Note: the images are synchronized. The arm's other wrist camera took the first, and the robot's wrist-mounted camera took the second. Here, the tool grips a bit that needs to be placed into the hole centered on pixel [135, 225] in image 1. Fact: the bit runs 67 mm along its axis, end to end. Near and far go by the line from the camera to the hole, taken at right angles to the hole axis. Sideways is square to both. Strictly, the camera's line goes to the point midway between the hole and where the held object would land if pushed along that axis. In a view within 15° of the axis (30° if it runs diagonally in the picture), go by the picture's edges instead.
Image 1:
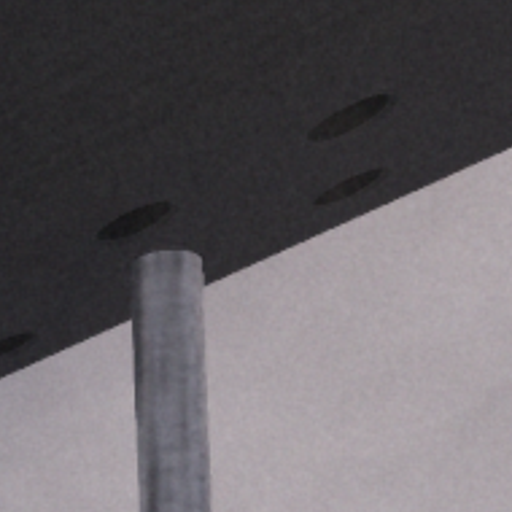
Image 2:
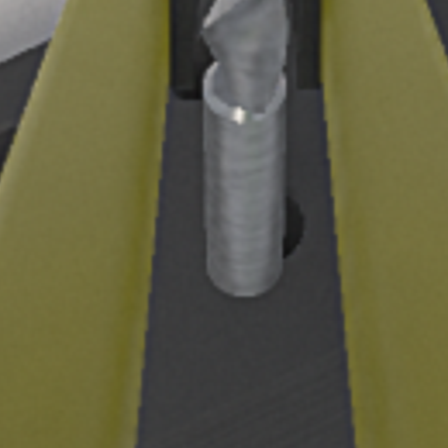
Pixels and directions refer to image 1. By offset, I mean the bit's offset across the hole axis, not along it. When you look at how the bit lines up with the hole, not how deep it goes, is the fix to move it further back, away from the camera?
Yes
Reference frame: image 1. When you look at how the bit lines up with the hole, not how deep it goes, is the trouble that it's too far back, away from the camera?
No
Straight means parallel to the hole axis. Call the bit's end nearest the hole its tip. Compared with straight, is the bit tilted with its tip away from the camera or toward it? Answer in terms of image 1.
It's tilted with its tip away from the camera.
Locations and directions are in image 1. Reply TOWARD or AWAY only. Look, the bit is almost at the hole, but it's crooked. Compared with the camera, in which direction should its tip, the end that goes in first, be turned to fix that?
TOWARD
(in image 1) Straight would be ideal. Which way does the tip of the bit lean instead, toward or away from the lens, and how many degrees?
Away from the lens, 6.1°
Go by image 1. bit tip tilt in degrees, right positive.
16.8
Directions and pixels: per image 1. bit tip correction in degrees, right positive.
-16.8
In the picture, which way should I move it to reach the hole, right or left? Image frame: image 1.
left
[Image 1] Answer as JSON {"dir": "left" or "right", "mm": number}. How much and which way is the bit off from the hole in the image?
{"dir": "right", "mm": 1.9}
